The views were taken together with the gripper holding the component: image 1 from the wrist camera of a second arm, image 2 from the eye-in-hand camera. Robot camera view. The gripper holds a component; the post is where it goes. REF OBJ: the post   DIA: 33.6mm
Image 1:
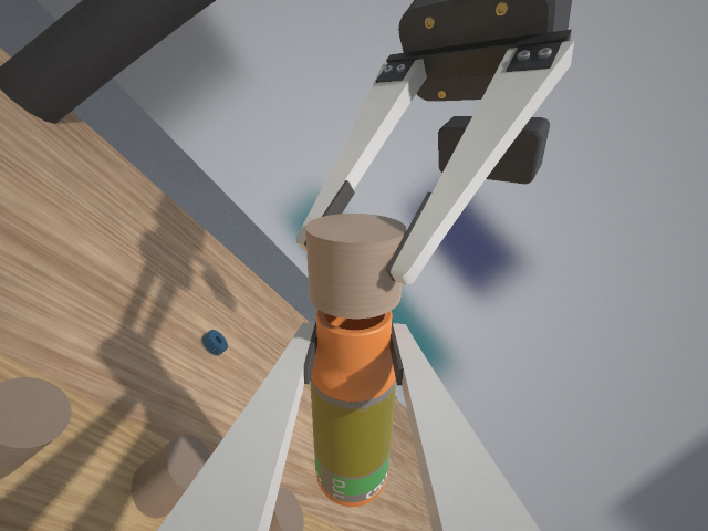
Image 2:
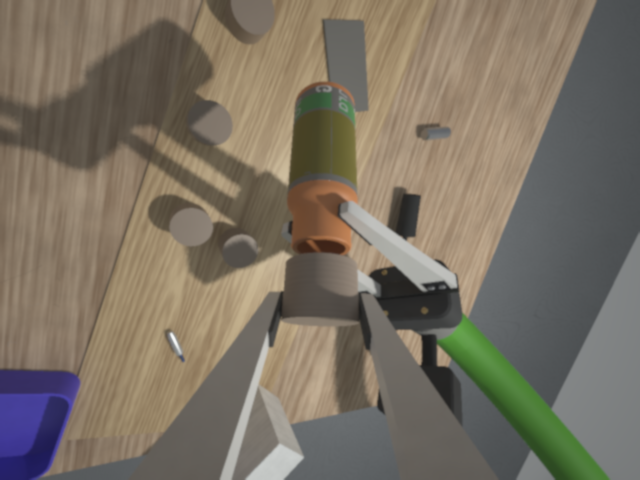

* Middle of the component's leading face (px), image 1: (354, 293)
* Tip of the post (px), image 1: (354, 311)
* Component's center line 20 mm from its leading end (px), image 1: (355, 250)
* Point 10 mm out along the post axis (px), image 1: (354, 291)
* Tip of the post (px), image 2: (321, 249)
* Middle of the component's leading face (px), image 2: (321, 264)
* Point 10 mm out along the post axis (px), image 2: (320, 266)
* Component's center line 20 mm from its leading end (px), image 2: (320, 301)
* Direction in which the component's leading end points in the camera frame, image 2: [0.03, -0.92, 0.39]
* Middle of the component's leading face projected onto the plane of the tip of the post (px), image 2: (321, 249)
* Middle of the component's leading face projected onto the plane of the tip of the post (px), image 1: (354, 312)
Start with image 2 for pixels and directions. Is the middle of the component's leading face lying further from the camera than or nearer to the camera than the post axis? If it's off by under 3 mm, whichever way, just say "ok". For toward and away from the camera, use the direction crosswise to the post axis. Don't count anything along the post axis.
ok
